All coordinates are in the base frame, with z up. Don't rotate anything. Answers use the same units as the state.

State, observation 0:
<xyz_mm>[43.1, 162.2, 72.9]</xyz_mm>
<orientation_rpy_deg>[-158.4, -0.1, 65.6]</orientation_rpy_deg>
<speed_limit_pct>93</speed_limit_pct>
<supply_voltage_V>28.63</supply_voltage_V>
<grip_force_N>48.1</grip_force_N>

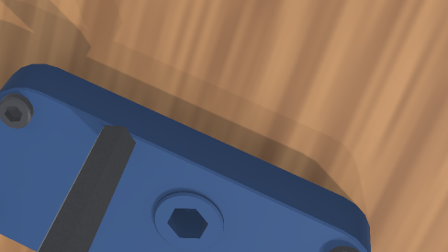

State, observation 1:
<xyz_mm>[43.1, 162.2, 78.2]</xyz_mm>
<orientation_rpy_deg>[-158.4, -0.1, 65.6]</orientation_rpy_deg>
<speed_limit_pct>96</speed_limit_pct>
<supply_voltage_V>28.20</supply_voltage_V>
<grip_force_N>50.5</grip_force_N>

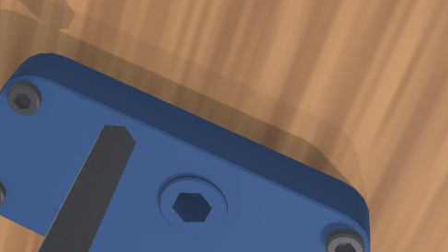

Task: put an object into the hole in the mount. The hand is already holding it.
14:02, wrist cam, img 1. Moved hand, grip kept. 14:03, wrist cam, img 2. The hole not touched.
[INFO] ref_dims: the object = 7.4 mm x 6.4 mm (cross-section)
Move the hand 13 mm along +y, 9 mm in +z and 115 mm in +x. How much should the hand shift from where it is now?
[115.0, 13.0, 9.0]
